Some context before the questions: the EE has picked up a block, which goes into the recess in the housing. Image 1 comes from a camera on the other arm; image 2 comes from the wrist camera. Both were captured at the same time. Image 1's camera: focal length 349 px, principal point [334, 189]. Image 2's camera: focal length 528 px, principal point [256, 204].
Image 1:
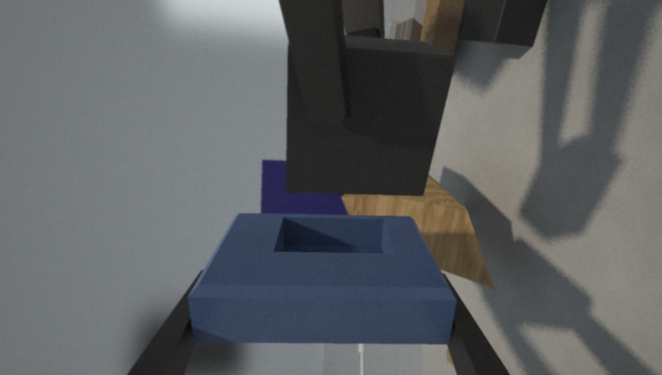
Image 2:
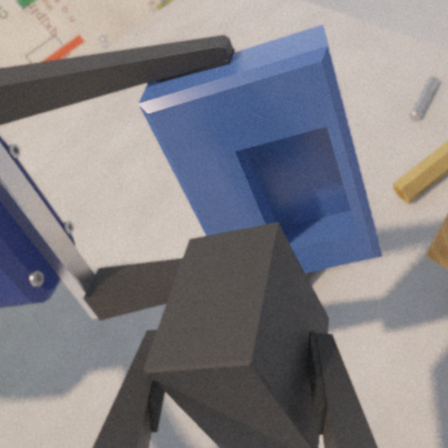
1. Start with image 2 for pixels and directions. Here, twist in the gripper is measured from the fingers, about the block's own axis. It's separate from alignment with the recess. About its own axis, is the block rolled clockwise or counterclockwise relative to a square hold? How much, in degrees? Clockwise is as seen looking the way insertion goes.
Counterclockwise, 26°

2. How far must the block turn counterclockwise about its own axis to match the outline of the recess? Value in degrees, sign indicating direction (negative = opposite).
-4

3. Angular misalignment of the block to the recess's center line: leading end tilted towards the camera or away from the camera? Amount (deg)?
Towards, 5°

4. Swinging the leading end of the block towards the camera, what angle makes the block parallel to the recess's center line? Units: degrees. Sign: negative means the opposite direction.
-5

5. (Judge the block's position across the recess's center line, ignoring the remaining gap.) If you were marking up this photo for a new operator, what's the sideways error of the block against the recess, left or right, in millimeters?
Left, 9.3 mm

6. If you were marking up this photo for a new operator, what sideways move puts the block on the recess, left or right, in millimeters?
Right, 9.3 mm

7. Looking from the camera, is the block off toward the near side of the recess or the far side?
Far side

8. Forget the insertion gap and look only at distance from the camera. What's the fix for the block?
Move it toward the camera.

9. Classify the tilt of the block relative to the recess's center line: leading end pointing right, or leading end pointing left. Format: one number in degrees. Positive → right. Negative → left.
8

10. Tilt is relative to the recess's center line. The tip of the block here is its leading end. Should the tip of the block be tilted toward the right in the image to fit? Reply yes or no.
no

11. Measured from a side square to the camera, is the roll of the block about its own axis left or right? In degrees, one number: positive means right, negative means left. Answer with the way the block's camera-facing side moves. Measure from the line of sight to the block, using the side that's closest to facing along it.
-30
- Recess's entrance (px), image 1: [334, 233]
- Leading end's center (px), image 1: [350, 174]
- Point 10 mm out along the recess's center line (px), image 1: [334, 204]
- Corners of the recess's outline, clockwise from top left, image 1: [283, 217], [383, 218], [395, 253], [273, 251]
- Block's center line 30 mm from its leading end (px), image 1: [364, 56]
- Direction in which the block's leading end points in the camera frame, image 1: [-0.08, 0.86, 0.50]
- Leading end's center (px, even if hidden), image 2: [262, 278]
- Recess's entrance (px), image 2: [299, 195]
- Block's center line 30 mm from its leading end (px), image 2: [238, 400]
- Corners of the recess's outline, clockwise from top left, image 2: [234, 151], [326, 126], [357, 234], [277, 252]
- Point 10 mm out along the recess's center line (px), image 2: [301, 219]
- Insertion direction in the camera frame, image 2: [0.03, -0.61, 0.79]
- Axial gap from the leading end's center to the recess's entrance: 2.34 cm
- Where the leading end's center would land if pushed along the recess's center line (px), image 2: [264, 215]
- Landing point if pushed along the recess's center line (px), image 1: [347, 251]

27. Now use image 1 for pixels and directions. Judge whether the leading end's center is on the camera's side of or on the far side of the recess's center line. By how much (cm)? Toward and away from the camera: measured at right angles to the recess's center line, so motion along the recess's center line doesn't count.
Camera's side, 1.05 cm

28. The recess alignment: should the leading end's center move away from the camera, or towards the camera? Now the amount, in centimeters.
Away, 1.05 cm
